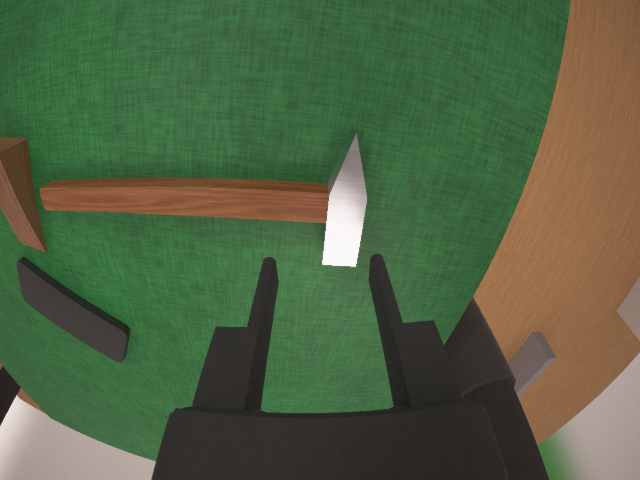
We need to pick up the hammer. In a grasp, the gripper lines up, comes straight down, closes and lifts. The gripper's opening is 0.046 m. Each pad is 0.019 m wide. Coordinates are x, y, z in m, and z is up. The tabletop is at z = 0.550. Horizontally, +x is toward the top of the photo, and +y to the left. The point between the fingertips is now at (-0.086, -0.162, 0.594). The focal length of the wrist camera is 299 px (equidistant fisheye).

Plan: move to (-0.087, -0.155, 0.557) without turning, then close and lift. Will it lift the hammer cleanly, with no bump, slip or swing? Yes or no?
No

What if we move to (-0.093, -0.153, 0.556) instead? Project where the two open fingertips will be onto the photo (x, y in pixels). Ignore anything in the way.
(270, 242) and (344, 240)

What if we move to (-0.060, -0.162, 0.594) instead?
(273, 225) and (374, 222)

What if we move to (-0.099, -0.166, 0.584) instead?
(289, 279) and (372, 276)

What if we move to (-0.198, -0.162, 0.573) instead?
(293, 365) and (350, 364)

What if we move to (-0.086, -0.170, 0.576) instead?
(295, 251) and (378, 248)

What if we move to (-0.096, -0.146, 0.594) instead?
(248, 286) and (336, 285)
